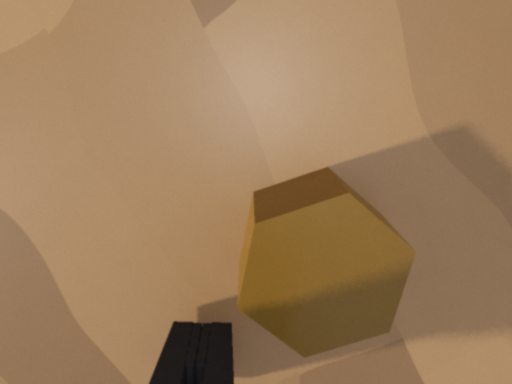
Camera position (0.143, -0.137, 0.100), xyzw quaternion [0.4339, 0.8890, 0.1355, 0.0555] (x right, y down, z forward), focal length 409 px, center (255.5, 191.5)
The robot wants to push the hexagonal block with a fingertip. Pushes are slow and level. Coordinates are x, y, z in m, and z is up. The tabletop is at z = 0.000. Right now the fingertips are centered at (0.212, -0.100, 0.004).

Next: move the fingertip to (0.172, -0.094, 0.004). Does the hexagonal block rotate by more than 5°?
Yes.
